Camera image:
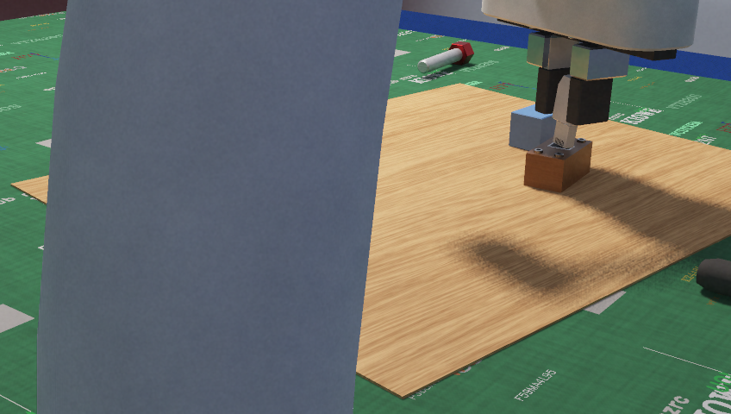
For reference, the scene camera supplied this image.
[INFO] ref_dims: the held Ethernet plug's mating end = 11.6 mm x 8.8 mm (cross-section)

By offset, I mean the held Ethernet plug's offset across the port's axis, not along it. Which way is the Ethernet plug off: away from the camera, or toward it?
toward
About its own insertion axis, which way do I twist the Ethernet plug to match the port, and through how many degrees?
Counterclockwise, through 28 degrees.
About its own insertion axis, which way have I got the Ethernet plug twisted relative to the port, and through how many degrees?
Clockwise, through 28 degrees.
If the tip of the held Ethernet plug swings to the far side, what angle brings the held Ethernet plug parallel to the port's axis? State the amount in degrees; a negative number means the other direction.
-2
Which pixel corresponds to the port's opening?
(561, 146)
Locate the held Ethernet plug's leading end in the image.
(562, 144)
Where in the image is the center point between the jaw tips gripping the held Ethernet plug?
(570, 116)
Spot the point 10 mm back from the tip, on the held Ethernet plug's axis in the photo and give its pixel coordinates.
(565, 129)
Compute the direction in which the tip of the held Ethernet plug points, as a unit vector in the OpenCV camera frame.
[-0.11, 0.91, 0.40]
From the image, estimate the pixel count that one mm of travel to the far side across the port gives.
0.5
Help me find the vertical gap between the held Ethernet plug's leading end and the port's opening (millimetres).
2.4 mm
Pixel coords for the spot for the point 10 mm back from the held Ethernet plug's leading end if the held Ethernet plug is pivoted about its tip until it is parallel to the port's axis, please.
(564, 128)
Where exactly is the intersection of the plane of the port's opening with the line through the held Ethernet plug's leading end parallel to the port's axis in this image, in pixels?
(562, 148)
